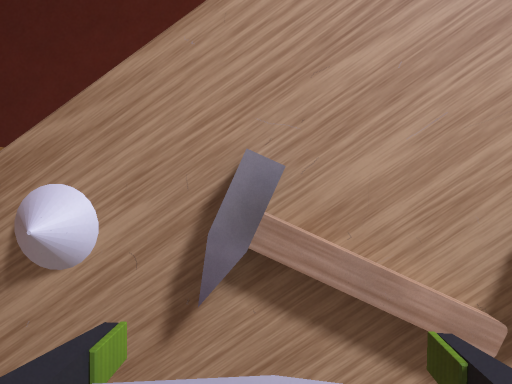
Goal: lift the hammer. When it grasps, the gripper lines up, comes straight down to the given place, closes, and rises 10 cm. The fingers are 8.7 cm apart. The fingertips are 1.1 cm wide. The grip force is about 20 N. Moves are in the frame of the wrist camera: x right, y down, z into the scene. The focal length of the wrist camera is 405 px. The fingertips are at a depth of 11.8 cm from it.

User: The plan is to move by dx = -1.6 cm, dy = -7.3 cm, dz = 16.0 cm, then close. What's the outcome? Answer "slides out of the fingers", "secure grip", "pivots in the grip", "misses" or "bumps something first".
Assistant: slides out of the fingers

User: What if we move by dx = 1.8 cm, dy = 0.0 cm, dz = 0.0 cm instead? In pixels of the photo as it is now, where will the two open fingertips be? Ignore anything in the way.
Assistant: [188, 339] and [489, 350]

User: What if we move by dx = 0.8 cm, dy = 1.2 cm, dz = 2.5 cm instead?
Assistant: [171, 347] and [418, 356]
